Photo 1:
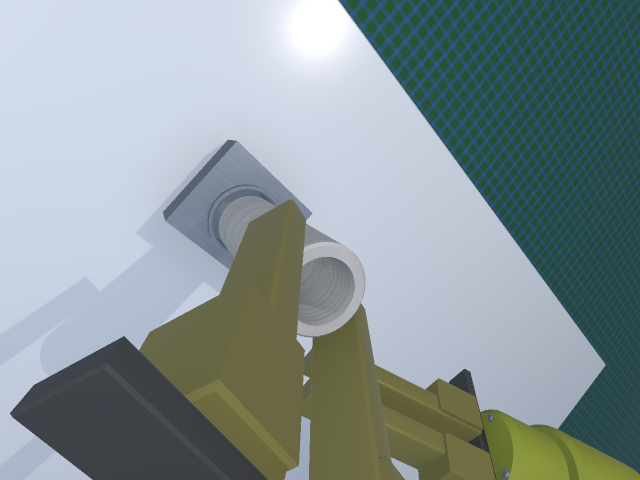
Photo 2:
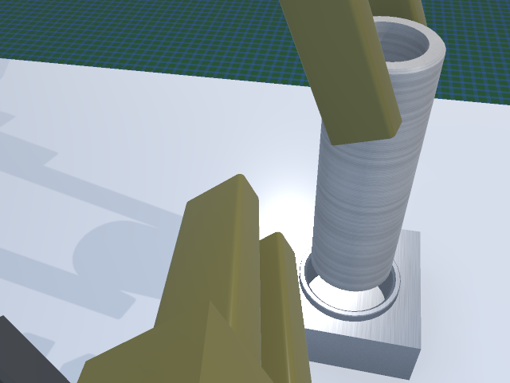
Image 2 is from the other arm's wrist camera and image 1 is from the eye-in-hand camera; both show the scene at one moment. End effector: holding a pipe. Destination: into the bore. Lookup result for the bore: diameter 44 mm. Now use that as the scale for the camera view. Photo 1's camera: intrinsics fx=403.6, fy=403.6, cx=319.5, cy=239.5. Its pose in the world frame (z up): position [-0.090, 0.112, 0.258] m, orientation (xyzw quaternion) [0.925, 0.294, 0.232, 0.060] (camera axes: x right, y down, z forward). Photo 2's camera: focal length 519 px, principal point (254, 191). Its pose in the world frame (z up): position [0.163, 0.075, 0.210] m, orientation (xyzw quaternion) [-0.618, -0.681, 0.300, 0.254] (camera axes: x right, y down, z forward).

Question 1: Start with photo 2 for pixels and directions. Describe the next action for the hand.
It's lined up and straight, so slide it straight in.
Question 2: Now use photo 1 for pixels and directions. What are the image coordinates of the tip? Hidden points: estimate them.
(249, 226)
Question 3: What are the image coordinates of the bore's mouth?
(247, 223)
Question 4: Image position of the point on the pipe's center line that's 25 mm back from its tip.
(259, 235)
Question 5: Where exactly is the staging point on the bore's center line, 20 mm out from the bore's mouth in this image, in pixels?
(255, 230)
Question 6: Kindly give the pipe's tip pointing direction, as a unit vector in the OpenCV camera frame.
[-0.39, -0.25, 0.88]
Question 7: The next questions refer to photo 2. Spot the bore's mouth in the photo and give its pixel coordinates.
(349, 272)
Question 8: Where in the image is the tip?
(351, 258)
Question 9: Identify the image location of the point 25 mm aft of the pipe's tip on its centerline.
(356, 224)
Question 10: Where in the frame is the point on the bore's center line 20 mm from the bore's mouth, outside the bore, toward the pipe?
(353, 247)
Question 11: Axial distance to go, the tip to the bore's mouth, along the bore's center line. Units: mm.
10.3 mm
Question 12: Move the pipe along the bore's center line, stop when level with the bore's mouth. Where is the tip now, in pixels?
(348, 271)
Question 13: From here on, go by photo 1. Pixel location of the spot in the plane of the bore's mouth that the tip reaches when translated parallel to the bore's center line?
(246, 223)
